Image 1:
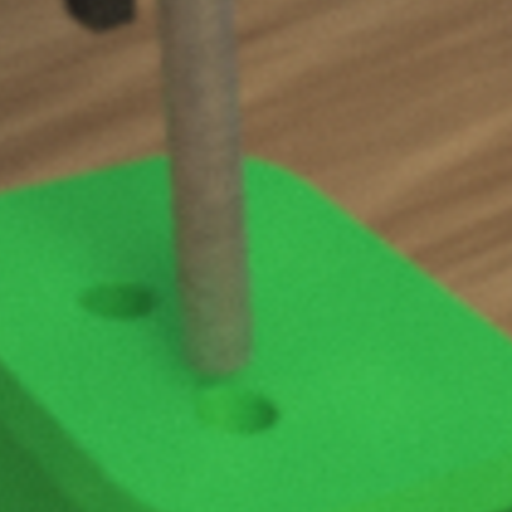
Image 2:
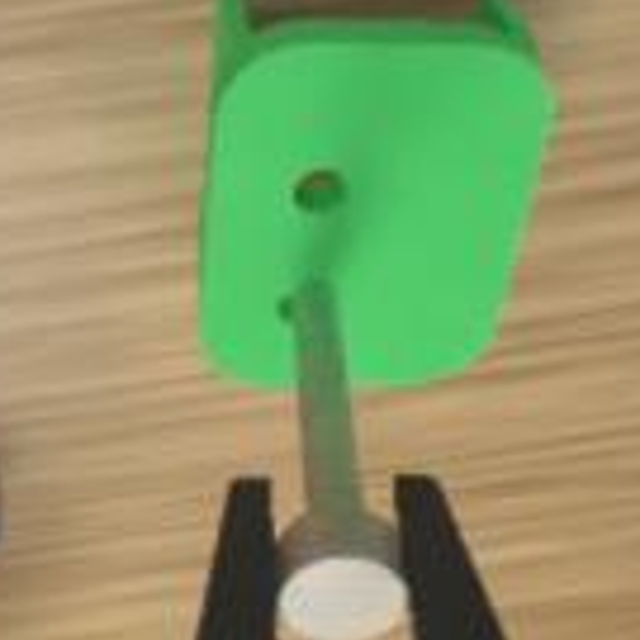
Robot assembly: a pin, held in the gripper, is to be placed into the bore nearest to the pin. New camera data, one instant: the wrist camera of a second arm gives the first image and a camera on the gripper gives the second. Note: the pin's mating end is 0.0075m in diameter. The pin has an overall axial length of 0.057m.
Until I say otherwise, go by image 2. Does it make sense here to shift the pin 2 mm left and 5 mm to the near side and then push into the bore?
No. That move goes the wrong way. Swing the pin's rear end 5° right and 6° to the far side, pivoting on its leading end. Shift the pin 2 mm left and 5 mm to the far side. Then slide it straight in.
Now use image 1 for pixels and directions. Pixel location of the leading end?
[218, 353]
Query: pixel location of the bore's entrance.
[235, 409]
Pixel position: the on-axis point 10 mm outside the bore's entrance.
[242, 320]
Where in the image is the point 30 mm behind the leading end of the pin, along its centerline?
[200, 82]
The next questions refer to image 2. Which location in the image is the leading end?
[314, 297]
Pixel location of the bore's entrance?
[303, 306]
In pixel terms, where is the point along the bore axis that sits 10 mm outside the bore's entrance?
[312, 350]
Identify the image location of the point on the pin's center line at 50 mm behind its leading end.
[338, 553]
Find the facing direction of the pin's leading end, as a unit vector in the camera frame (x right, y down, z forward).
[0.00, -0.49, 0.87]
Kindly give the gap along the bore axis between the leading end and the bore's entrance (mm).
3 mm
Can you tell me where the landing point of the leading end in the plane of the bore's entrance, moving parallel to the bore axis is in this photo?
[310, 283]
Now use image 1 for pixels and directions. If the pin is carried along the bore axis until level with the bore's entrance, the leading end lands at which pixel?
[215, 383]
